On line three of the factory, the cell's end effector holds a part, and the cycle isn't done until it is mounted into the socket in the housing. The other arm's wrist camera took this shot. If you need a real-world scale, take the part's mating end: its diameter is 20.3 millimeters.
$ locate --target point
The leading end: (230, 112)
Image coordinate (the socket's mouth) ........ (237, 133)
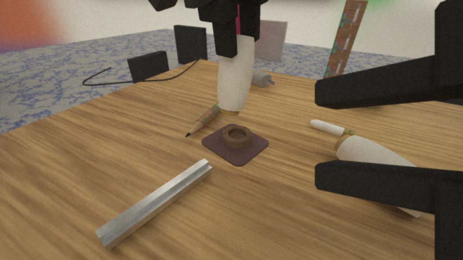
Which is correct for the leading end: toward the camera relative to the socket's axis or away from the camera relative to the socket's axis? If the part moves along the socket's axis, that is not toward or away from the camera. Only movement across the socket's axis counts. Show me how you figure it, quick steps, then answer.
Leading end at (230, 112), socket at (237, 133)
Gap along the axis ≈ 17.3 mm
Pushed straight in, it lands at (229, 125)
Its miss has a component of 7.3 px away from the camera
Scale that way ≈ 0.48 px/mm
Offset = 7.3 / 0.48 = 15.2 mm
Answer: away

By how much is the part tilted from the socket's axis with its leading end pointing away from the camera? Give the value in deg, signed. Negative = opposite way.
-12

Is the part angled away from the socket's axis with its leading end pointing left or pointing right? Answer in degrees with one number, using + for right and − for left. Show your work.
Leading end at (230, 112)
50 mm back along its center line: (236, 66)
If it were straight, that would be at (230, 68)
The difference has a component of 5.2 px right
At about 0.99 px/mm, that's 5.2 / 0.99 = 5.3 mm
Its tail end leans asin(5.3 / 50) = 6° that way, so its leading end points left
Answer: -6

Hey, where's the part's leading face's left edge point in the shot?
(221, 111)

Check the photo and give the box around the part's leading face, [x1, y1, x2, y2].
[221, 110, 238, 115]

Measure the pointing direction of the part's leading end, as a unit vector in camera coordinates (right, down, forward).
[-0.14, 0.91, 0.40]

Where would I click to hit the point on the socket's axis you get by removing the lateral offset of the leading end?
(237, 120)
